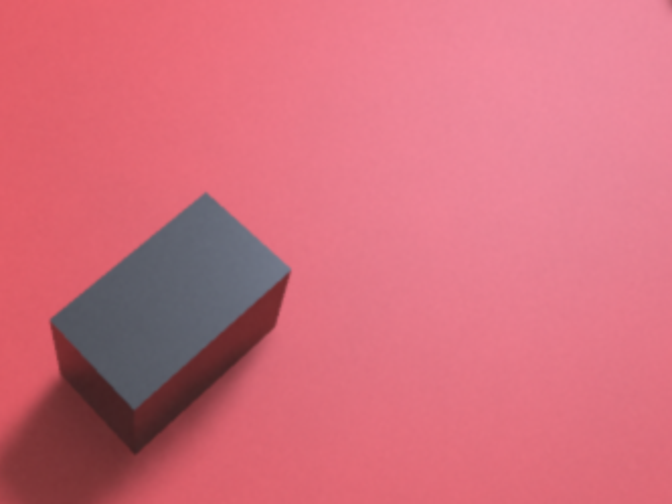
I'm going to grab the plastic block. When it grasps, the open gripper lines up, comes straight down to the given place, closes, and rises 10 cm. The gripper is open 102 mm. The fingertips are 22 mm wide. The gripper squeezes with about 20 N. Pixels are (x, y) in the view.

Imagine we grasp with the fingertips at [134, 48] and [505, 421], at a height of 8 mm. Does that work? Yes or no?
No
